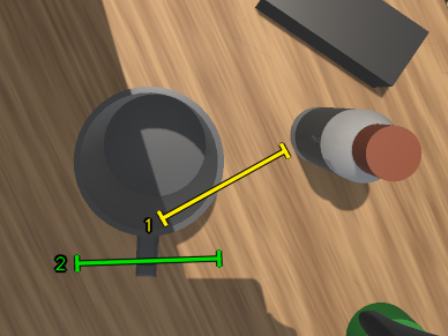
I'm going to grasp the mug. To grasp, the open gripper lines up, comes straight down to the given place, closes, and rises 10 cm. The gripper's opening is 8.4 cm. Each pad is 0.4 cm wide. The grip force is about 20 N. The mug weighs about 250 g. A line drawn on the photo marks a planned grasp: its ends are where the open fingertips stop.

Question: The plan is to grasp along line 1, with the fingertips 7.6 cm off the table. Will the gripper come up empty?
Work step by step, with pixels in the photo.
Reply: Open fingertips: (162, 218) and (284, 150)
Way in: a finger hits the mug at (155, 229).
Answer: Yes
